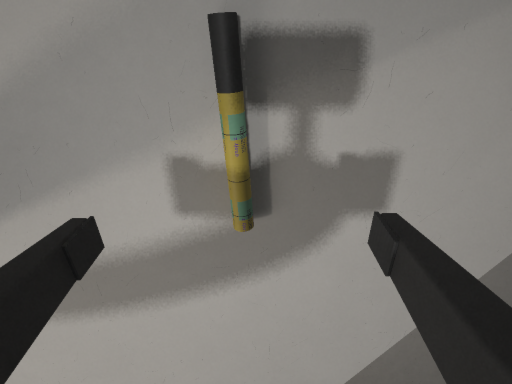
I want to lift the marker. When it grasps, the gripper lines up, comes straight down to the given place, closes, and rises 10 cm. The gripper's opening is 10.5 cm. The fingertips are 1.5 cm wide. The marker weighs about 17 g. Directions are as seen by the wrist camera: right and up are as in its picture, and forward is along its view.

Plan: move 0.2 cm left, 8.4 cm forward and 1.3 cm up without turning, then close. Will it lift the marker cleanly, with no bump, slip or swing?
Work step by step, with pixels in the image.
Open fingertips: (164, 195) and (317, 193)
Their height above the table: 1.9 cm
Way in: clear.
Between the pads: nothing. They close 0.3 cm short of it.
Answer: No

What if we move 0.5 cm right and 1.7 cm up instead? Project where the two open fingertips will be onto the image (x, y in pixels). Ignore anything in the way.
(112, 188) and (383, 184)

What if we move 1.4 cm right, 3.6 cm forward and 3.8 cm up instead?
(165, 149) and (369, 145)

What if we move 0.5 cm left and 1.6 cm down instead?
(86, 273) and (356, 269)

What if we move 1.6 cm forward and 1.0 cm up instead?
(120, 204) and (355, 200)

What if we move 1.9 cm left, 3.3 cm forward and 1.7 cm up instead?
(99, 189) and (306, 186)

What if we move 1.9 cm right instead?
(149, 231) and (420, 227)

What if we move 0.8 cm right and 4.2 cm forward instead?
(157, 220) and (354, 217)
